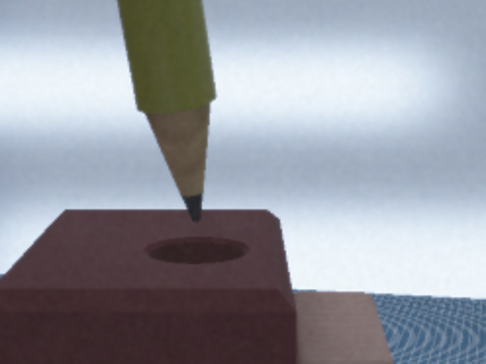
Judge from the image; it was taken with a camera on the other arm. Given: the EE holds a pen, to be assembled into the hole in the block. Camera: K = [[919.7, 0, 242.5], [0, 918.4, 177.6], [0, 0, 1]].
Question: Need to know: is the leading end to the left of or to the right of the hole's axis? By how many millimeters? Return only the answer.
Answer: 0.0 mm
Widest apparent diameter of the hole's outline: 97 px
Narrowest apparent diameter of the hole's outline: 24 px
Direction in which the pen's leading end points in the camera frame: [0.14, 0.94, 0.32]
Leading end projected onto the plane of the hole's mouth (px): [197, 278]
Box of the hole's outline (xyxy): [148, 238, 244, 262]
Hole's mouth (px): [196, 249]

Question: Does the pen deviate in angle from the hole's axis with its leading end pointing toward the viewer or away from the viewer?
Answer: Away

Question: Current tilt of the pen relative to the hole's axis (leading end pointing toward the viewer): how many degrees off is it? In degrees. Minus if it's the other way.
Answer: -8
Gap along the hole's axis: 6.2 mm
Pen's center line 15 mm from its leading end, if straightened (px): [195, 75]
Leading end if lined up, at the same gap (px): [196, 198]
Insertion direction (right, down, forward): [0.00, 0.98, 0.18]
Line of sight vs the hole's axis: 75 degrees

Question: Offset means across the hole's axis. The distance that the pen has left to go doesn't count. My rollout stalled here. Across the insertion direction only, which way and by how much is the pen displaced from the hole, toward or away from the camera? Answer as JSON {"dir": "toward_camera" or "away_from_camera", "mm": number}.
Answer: {"dir": "toward_camera", "mm": 11.9}

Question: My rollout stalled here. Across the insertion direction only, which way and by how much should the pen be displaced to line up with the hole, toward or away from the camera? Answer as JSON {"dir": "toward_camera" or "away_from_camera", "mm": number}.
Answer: {"dir": "away_from_camera", "mm": 11.9}
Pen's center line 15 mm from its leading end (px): [173, 80]

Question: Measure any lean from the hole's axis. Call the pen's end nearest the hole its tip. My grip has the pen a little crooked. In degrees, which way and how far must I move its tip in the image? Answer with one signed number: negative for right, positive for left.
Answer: 8°

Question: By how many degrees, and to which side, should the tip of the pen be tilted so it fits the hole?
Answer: 8° to the left
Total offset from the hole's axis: 11.9 mm
